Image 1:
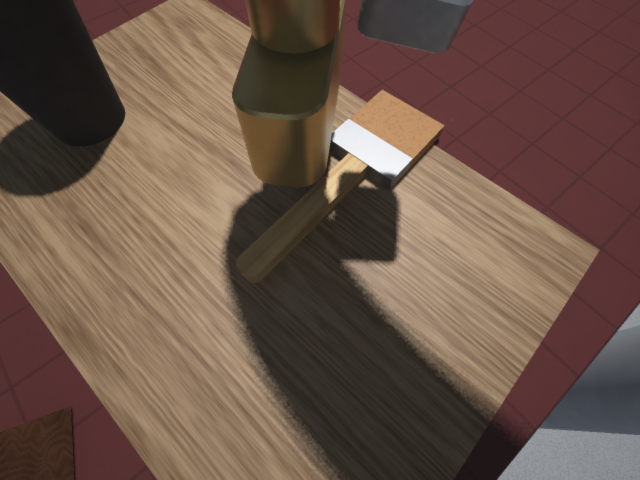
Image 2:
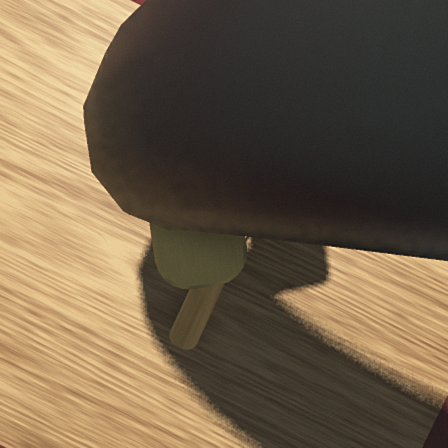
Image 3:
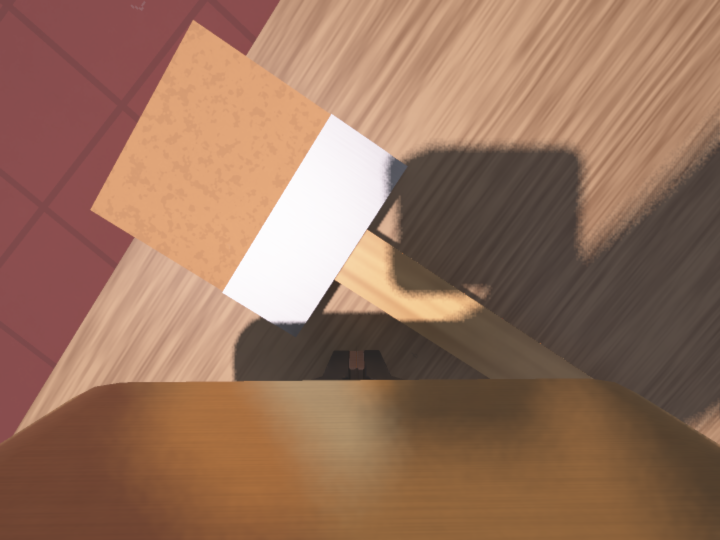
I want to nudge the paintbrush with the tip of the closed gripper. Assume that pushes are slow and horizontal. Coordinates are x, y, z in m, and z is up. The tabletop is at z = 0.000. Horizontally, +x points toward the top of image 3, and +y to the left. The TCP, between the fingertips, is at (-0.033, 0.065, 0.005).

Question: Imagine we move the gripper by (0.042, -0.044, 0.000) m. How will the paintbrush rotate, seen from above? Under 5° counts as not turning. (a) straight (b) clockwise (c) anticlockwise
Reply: c

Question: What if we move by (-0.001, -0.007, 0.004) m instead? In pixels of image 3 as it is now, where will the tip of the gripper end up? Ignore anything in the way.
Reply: (376, 381)

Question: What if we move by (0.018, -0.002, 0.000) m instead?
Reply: (363, 323)

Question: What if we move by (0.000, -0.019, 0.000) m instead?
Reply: (412, 374)
